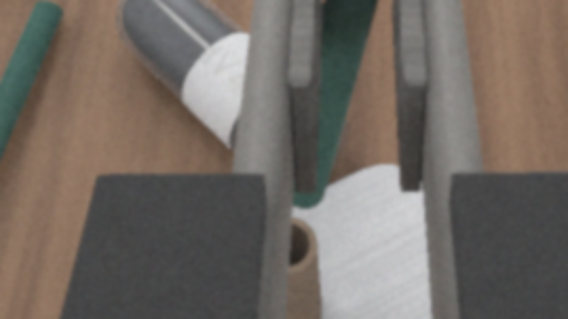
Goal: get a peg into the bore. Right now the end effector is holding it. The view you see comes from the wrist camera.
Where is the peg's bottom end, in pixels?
(302, 190)
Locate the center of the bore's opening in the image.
(287, 244)
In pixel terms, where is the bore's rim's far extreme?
(285, 223)
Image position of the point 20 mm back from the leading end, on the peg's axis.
(323, 107)
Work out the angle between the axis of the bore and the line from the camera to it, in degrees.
24
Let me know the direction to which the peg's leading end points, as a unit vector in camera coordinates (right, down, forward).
[-0.19, 0.77, 0.61]
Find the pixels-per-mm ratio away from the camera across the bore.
5.6
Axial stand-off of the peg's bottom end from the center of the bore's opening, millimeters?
11.7 mm
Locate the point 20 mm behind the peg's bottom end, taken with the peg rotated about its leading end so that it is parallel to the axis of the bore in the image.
(296, 126)
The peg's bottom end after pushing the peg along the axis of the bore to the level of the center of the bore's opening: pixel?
(305, 222)
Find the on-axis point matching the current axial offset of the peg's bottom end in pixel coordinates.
(283, 213)
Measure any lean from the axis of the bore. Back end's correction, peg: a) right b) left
b
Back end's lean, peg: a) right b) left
a
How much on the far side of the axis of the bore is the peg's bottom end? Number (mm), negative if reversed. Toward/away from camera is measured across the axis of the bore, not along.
3.5
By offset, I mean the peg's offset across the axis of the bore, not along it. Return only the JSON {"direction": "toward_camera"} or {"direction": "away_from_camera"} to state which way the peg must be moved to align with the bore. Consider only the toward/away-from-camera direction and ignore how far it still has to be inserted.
{"direction": "toward_camera"}
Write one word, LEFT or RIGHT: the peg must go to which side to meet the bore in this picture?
LEFT
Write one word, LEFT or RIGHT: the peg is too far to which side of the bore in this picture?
RIGHT
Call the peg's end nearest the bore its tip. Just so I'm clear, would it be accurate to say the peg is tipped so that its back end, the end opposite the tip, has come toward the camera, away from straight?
No
